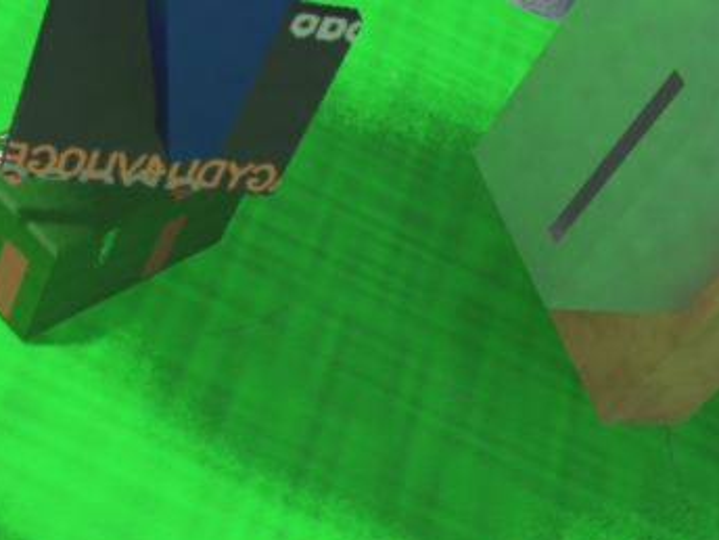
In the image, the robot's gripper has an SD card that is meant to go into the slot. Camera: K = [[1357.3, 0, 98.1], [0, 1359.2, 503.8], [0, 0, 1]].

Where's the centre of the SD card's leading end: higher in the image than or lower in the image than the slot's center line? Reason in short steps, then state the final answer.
Leading end at (313, 107), slot at (611, 161)
Gap along the axis ≈ 35.4 mm
Pushed straight in, it lands at (580, 137)
Its miss has a component of 21.5 px toward the top of the picture
Scale that way ≈ 9.16 px/mm
Offset = 21.5 / 9.16 = 2.3 mm
Answer: higher
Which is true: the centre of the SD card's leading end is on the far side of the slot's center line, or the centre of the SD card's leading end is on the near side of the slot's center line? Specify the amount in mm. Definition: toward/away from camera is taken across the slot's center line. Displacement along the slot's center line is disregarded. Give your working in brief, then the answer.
Leading end at (313, 107), slot at (611, 161)
Gap along the axis ≈ 35.4 mm
Pushed straight in, it lands at (580, 137)
Its miss has a component of 35.5 px to the far side
Scale that way ≈ 5.85 px/mm
Offset = 35.5 / 5.85 = 6.1 mm
Answer: far side, 6.1 mm
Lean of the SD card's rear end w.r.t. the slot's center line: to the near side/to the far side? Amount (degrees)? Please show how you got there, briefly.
If it were straight, the SD card would be seen about 61° from end-on
It's seen about 62° from end-on
Its rear end leans 62 - 61 = 1° to the far side, so its leading end points to the near side
Answer: far side, 1 degree
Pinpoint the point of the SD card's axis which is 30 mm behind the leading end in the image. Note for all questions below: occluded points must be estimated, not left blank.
(46, 80)
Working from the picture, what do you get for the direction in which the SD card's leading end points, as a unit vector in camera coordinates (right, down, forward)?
[0.94, -0.01, 0.34]
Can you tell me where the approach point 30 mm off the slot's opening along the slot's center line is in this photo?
(382, 138)
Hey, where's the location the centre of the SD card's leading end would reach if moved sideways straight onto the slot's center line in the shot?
(338, 134)
